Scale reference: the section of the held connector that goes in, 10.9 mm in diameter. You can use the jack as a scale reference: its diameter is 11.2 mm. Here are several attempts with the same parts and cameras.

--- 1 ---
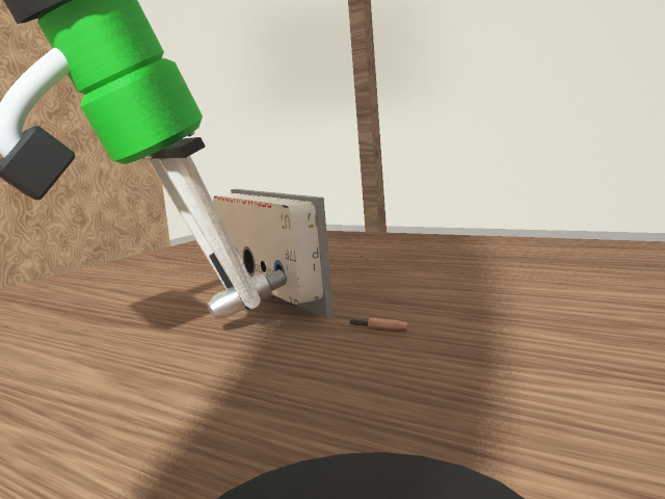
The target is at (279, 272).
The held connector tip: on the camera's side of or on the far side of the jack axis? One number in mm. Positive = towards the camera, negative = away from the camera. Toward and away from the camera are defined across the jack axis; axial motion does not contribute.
10
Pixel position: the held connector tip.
(284, 276)
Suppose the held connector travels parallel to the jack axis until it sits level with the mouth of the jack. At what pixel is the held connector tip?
(286, 275)
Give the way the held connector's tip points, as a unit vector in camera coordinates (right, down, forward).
[0.84, -0.40, 0.38]

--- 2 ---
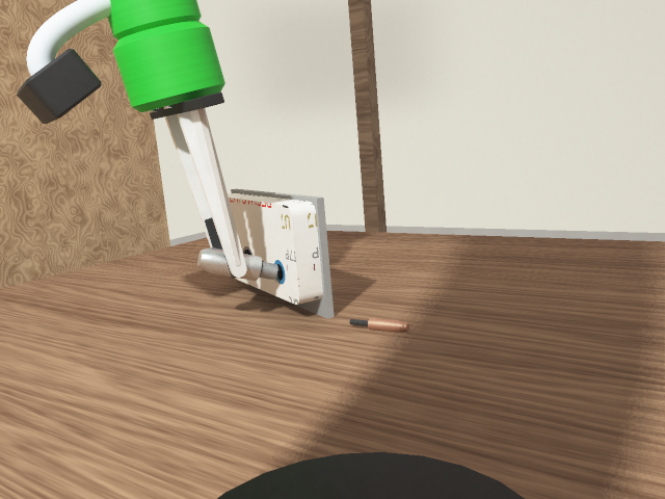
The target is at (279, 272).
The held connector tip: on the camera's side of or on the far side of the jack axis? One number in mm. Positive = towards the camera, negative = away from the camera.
0
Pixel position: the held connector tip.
(277, 272)
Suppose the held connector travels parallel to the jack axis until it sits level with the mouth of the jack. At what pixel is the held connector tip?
(279, 272)
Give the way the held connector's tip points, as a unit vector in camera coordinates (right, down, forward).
[0.91, 0.19, 0.37]

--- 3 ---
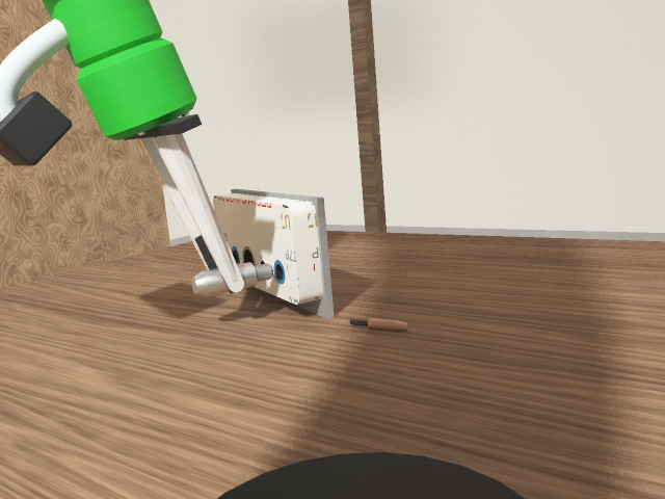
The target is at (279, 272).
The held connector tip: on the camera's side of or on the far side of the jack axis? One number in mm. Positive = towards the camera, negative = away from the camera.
0
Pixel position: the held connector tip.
(270, 270)
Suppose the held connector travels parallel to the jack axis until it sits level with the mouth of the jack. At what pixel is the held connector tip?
(279, 269)
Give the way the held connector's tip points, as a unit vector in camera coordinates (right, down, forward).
[0.86, -0.16, 0.48]

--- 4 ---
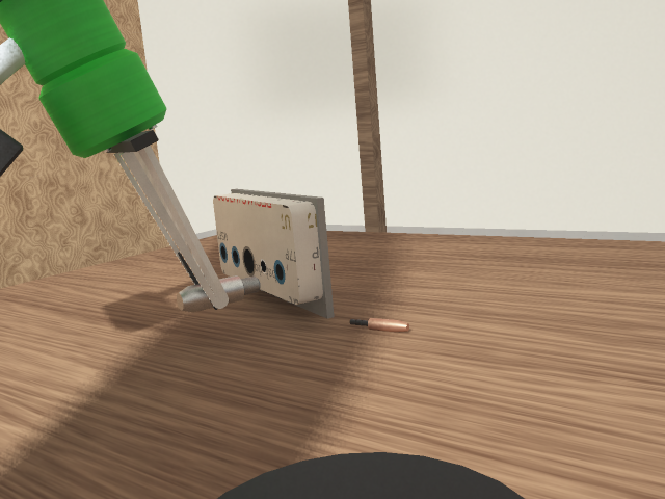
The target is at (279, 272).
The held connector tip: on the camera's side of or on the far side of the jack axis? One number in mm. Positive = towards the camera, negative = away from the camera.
7
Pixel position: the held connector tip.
(257, 283)
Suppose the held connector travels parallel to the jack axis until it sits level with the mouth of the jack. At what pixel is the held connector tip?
(285, 277)
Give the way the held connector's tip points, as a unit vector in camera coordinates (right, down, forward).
[0.82, -0.18, 0.55]

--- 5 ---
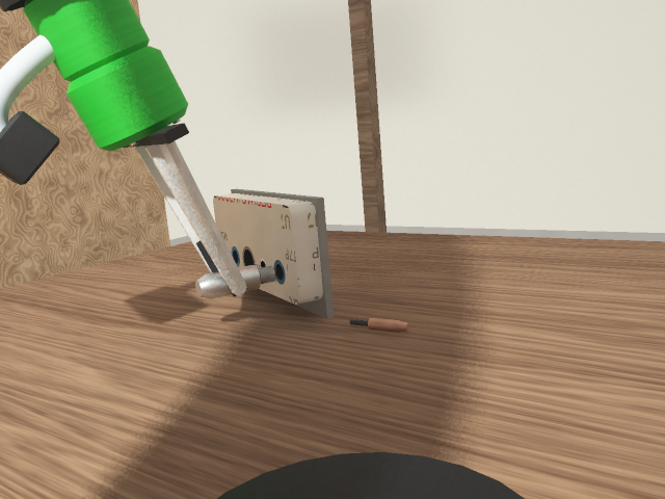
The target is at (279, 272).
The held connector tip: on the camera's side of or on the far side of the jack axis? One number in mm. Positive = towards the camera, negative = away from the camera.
0
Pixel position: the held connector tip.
(274, 273)
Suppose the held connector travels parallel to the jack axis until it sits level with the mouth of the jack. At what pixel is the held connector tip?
(279, 272)
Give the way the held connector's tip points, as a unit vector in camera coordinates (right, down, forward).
[0.86, -0.17, 0.49]

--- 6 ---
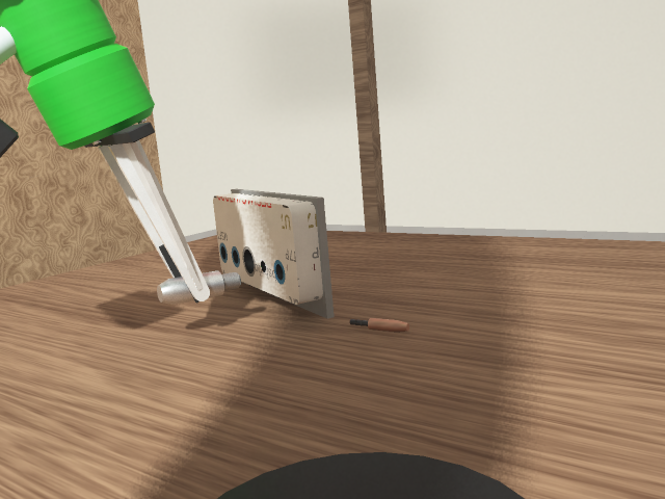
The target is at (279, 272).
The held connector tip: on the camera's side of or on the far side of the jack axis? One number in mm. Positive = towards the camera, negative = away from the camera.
-4
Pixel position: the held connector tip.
(238, 279)
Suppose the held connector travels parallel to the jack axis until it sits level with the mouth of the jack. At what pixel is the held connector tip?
(276, 272)
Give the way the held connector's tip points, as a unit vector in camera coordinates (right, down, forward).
[0.83, -0.13, 0.54]

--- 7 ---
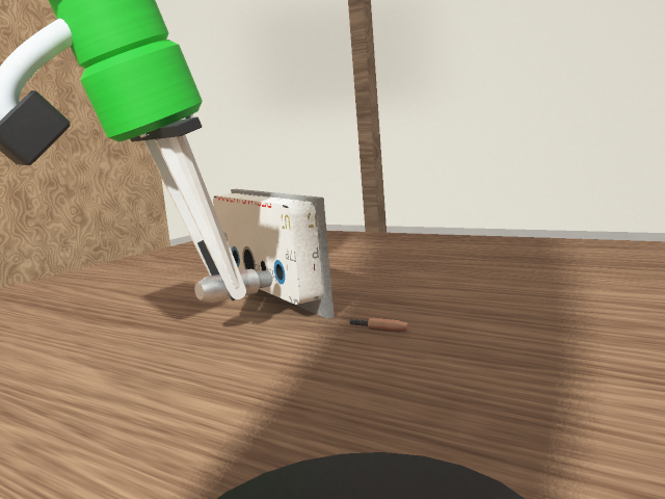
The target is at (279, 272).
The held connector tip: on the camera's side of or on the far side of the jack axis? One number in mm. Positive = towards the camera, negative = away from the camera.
1
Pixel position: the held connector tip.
(269, 278)
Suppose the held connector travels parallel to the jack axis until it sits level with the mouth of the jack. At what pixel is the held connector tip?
(281, 275)
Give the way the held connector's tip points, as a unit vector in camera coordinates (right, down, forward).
[0.75, -0.12, 0.66]

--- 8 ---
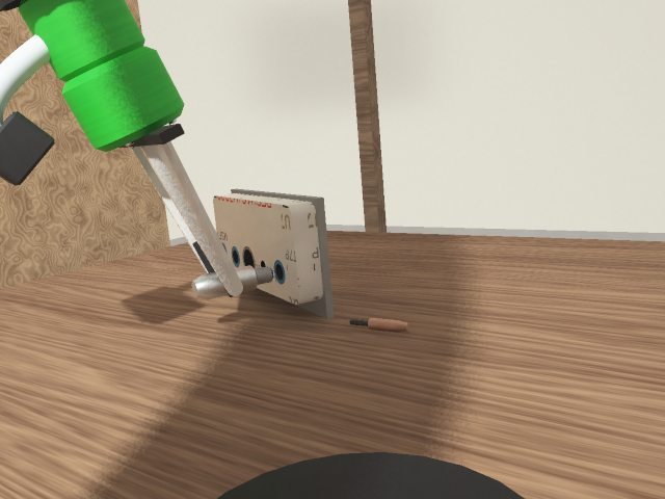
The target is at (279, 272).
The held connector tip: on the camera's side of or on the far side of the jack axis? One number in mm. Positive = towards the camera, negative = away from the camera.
0
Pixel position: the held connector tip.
(271, 273)
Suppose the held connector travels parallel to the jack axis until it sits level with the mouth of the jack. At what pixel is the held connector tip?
(279, 272)
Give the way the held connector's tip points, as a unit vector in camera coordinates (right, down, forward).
[0.86, -0.17, 0.48]
